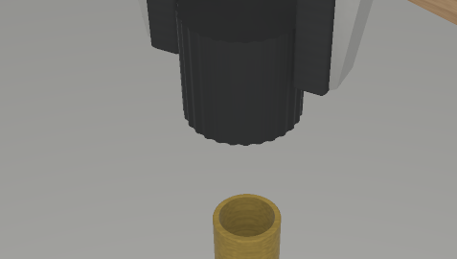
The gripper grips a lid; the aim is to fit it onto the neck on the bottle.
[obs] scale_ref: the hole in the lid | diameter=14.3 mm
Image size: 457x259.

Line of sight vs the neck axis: 45 deg
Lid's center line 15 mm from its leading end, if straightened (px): (242, 25)
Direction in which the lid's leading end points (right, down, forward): [0.01, 0.69, 0.72]
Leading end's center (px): (242, 107)
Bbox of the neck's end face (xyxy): [212, 193, 281, 241]

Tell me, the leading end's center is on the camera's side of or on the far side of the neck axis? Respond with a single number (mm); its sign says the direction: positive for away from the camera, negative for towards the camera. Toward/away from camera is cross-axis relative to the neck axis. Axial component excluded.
-0.1
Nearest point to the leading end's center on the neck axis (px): (246, 107)
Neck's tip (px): (246, 216)
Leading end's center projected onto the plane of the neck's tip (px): (243, 216)
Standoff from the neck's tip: 25.2 mm
